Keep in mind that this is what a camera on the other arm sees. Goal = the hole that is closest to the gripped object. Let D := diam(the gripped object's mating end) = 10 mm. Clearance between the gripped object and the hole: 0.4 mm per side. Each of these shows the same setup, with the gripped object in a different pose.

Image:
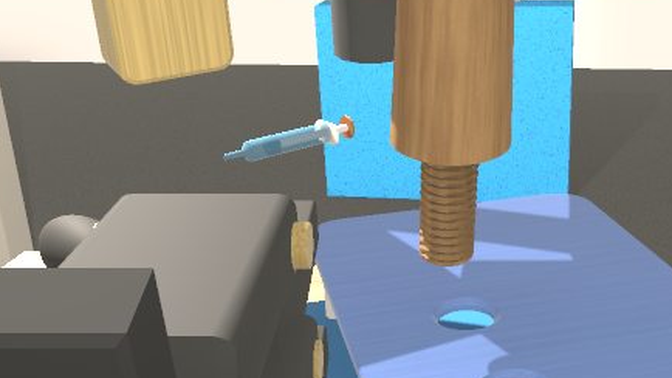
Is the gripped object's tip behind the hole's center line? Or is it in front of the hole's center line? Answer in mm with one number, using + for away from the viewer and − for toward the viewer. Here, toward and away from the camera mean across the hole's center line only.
-3
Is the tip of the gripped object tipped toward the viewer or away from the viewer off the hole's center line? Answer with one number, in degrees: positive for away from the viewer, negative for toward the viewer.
7
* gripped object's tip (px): [446, 252]
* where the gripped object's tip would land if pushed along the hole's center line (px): [447, 320]
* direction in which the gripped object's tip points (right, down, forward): [-0.02, 0.87, 0.49]
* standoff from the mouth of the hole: 13 mm

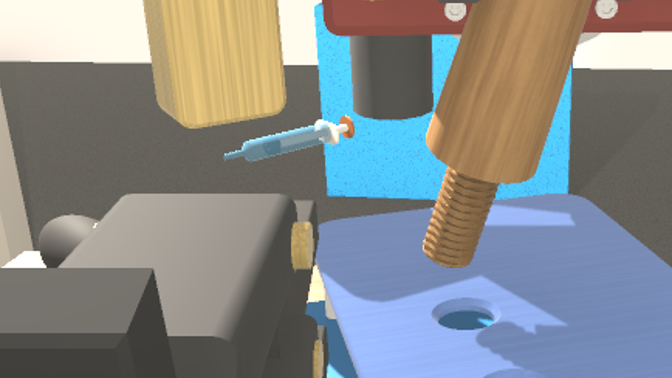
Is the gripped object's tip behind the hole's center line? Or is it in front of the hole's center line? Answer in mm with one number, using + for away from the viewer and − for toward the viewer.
5
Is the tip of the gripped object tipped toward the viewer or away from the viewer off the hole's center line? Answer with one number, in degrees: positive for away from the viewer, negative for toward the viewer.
10
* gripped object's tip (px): [446, 253]
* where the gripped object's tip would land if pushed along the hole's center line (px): [447, 301]
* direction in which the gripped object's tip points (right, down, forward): [-0.26, 0.81, 0.52]
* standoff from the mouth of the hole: 10 mm

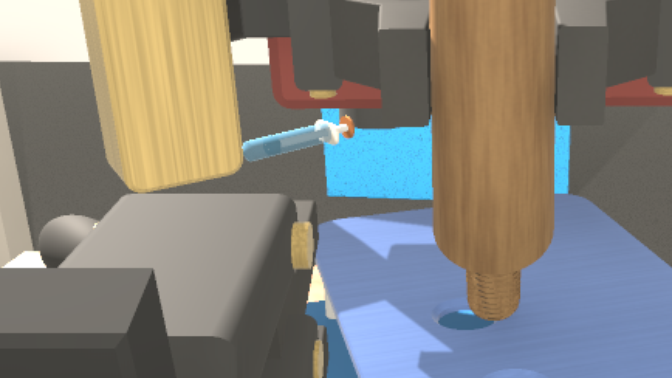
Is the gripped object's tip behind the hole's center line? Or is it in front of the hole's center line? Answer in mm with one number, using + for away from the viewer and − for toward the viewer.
1
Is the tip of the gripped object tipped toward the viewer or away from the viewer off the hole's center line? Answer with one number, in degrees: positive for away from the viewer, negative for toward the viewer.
29
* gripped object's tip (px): [493, 299]
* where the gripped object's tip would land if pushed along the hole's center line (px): [493, 311]
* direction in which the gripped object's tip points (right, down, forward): [0.05, 0.63, 0.78]
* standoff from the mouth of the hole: 2 mm

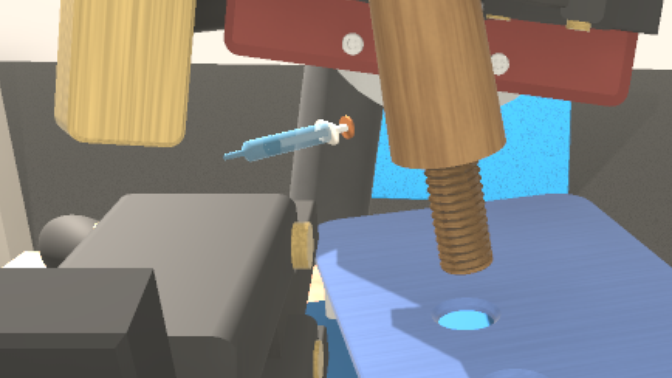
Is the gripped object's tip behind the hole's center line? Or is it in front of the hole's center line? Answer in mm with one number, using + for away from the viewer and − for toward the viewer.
0
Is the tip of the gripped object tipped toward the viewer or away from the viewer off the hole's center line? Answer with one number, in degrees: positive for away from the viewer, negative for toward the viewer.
0
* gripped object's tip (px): [467, 263]
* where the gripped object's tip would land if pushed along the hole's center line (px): [467, 313]
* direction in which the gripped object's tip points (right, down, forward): [0.16, 0.92, 0.37]
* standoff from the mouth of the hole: 10 mm

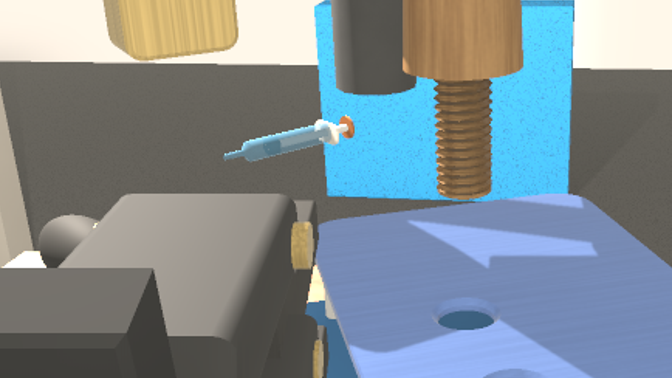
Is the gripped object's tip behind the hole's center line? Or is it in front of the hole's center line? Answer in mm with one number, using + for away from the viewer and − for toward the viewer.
0
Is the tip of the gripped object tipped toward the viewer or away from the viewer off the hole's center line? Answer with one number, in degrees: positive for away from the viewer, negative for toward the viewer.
0
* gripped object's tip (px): [464, 190]
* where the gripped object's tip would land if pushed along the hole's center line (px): [466, 313]
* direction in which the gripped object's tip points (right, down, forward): [0.03, 0.93, 0.38]
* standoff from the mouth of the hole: 24 mm

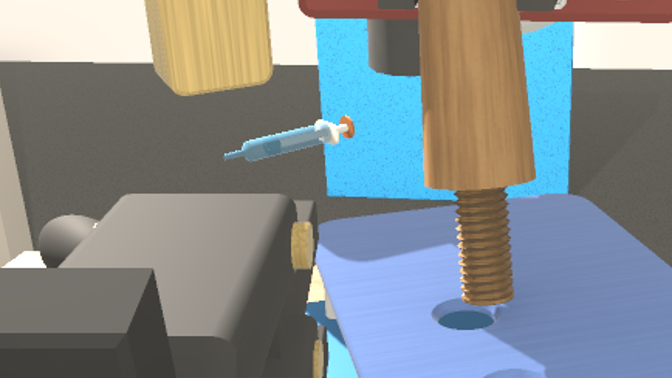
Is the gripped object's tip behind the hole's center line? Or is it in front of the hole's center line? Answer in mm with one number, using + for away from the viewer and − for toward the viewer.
1
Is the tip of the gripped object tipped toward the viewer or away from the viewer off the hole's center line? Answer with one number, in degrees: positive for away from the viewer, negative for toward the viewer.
-11
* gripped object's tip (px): [488, 298]
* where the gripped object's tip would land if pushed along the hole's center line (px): [488, 311]
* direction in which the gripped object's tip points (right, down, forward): [0.08, 0.98, 0.19]
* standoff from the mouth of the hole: 3 mm

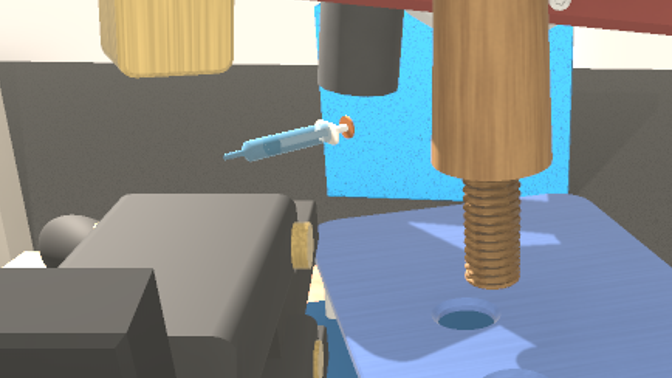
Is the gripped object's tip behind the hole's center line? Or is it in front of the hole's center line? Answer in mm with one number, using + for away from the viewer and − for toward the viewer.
-5
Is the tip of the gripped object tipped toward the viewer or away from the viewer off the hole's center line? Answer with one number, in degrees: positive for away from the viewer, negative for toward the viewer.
1
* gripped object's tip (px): [492, 277]
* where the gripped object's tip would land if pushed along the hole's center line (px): [492, 326]
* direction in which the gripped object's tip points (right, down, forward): [0.03, 0.92, 0.40]
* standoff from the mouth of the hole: 10 mm

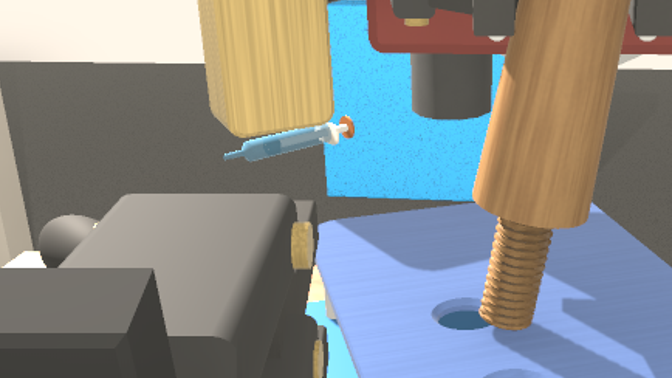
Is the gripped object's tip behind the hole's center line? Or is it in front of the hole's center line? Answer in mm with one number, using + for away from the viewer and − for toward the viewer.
-5
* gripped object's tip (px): [505, 317]
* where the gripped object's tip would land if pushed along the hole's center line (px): [505, 325]
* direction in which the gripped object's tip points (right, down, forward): [-0.16, 0.91, 0.37]
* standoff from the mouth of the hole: 2 mm
